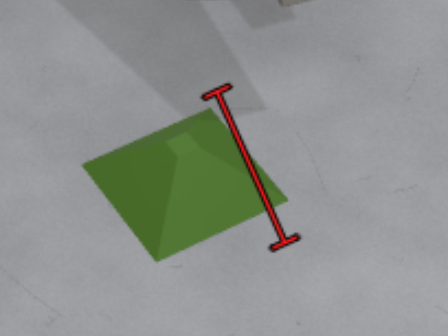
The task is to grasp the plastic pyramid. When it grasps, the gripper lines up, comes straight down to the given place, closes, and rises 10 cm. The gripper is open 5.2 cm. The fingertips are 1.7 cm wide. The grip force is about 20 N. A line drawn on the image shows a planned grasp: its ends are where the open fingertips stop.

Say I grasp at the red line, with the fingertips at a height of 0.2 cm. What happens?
It slips out of the fingers as they lift.
